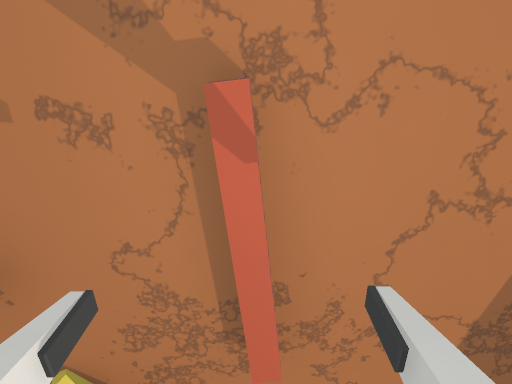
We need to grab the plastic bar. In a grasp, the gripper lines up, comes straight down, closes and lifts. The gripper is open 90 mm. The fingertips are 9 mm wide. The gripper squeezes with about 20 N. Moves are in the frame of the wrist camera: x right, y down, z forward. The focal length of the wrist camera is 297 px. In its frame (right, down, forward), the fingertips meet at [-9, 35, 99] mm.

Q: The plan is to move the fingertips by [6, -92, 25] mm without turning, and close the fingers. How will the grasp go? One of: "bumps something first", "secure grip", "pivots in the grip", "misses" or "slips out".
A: misses
